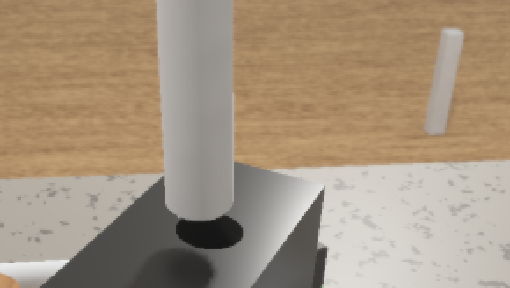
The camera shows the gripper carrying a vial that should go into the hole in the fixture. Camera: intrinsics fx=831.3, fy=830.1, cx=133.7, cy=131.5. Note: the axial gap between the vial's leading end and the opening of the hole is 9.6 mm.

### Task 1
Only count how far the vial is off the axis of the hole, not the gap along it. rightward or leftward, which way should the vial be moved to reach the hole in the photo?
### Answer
rightward

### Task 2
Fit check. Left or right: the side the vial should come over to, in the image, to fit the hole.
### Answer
Right

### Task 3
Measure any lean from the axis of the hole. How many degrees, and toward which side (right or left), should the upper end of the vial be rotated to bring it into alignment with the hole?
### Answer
4° to the right

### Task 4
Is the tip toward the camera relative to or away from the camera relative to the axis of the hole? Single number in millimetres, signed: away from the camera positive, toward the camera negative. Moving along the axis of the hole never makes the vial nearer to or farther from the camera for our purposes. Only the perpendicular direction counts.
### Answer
-3

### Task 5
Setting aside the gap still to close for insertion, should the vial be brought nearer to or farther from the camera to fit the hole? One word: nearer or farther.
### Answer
farther

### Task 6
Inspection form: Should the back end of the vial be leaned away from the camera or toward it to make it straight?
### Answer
The back end should be leaned 2° away from the camera.
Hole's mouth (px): (209, 230)
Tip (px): (199, 204)
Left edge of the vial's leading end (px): (169, 203)
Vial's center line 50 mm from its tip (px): (194, 16)
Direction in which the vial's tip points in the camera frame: [0.06, 0.88, 0.47]
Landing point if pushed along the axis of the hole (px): (197, 236)
